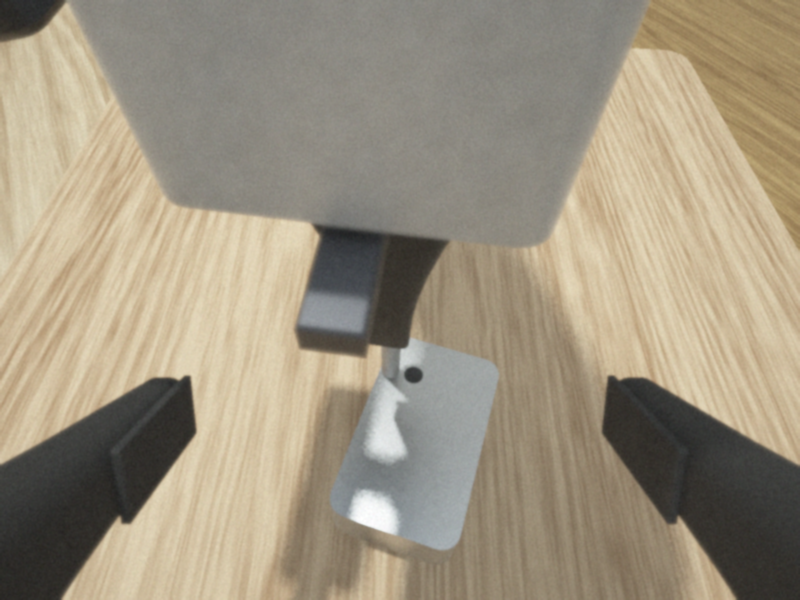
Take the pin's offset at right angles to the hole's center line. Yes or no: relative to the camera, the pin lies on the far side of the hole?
Yes
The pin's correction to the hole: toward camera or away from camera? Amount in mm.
Toward camera, 0.7 mm.
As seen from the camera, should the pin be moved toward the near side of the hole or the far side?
near
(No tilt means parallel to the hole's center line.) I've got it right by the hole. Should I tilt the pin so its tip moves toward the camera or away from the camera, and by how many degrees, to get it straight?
Tip toward the camera, 5.8°
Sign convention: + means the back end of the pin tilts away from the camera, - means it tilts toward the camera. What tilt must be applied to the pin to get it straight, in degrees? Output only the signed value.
+5.8
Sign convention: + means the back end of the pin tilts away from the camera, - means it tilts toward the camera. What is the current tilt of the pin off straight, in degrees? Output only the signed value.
-5.8
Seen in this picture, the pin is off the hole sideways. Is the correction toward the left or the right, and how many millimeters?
Toward the right, 9.1 mm
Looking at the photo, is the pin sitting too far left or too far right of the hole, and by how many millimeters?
Too far left, 9.1 mm
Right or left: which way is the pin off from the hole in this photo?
It's off to the left.
